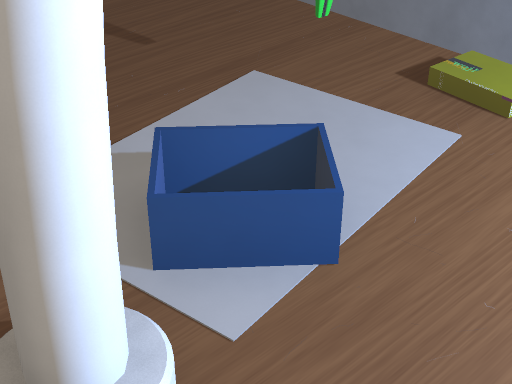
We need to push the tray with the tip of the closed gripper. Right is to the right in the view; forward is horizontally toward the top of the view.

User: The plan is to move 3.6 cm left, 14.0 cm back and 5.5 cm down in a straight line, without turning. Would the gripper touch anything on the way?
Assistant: Yes.
